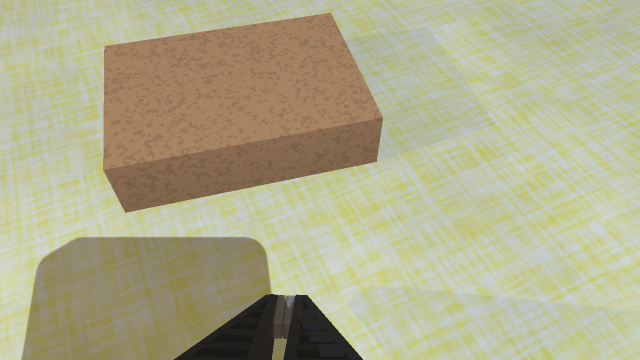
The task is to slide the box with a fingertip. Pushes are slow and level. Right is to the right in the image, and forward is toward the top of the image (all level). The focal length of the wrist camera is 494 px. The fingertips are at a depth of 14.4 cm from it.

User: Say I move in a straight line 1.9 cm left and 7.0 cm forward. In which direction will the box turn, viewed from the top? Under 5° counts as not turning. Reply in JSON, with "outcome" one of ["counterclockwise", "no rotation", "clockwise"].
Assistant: {"outcome": "no rotation"}

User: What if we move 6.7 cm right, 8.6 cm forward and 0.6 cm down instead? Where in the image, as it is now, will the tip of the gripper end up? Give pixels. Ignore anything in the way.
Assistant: (460, 113)

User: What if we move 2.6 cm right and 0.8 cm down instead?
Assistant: (373, 314)
